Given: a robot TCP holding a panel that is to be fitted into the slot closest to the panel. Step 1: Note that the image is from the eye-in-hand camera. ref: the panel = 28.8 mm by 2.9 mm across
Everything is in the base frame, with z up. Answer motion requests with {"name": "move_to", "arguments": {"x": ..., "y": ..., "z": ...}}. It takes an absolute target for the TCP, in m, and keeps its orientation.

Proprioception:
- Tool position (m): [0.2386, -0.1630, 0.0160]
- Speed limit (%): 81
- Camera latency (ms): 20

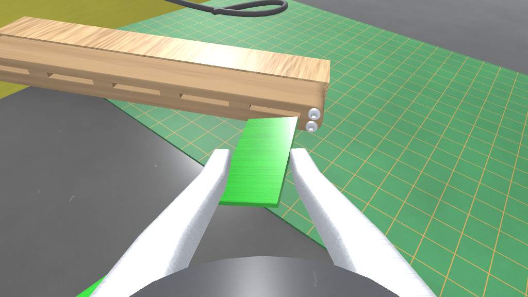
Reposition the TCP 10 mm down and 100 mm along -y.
{"name": "move_to", "arguments": {"x": 0.2386, "y": -0.2630, "z": 0.0060}}
